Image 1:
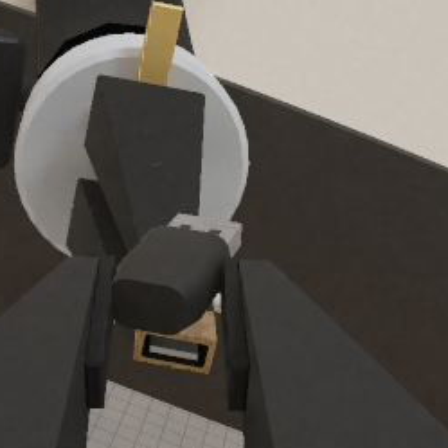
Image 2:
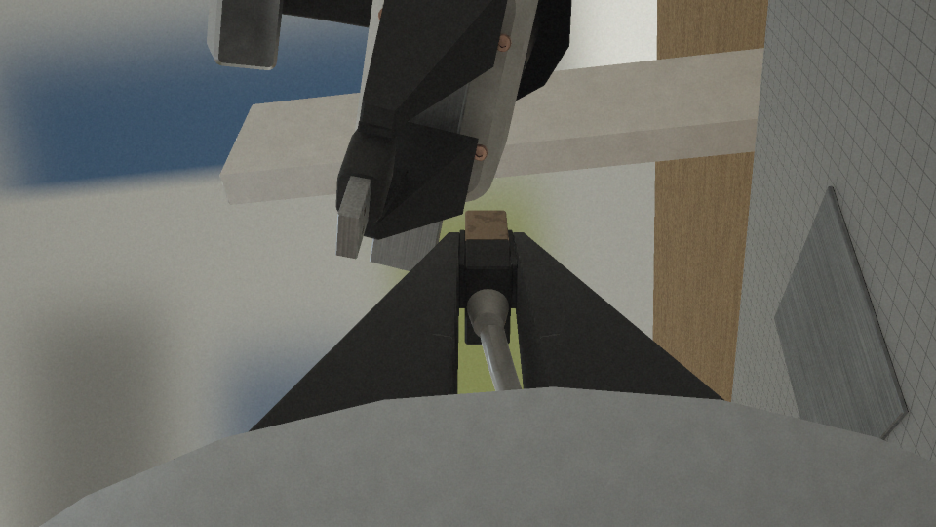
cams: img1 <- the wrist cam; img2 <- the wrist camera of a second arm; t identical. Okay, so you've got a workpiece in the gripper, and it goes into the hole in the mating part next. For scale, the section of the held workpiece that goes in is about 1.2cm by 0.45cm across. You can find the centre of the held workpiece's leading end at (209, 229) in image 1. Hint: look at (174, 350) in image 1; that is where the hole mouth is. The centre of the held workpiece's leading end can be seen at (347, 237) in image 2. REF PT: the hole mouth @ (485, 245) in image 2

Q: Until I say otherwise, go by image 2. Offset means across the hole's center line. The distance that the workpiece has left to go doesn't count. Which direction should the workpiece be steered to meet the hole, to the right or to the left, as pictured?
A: It should be steered to the right.

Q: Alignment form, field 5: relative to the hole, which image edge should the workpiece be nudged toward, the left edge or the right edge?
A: Right edge

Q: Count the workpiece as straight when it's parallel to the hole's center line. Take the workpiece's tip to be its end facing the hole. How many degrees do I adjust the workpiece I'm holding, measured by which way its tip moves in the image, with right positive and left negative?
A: 4.0°

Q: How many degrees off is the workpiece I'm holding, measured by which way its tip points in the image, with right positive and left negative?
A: -4.0°

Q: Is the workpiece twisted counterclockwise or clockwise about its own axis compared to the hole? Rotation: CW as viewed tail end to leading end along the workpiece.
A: Counterclockwise

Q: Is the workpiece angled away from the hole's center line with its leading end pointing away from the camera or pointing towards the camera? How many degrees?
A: Away, 18.8°

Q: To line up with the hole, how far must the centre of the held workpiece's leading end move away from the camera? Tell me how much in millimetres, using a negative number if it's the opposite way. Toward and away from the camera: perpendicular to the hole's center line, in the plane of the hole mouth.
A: -4

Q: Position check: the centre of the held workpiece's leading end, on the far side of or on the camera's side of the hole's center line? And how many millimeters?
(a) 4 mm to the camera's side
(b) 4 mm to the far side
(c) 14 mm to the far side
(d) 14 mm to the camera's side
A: b

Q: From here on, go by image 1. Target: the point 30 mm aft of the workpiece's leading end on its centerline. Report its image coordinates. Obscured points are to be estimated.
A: (150, 302)

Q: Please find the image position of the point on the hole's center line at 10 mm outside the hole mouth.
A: (174, 376)

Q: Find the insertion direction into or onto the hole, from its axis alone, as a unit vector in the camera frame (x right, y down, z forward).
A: [0.03, -0.37, 0.93]

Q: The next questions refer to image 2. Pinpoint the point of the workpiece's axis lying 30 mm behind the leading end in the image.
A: (375, 146)

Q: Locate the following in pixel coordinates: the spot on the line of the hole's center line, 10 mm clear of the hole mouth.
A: (484, 224)

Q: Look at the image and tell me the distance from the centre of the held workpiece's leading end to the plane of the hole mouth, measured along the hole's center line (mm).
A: 5 mm

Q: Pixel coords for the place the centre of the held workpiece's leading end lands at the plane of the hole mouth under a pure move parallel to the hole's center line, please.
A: (344, 247)

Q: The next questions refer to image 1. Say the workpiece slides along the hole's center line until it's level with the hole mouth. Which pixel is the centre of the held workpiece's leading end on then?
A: (208, 220)
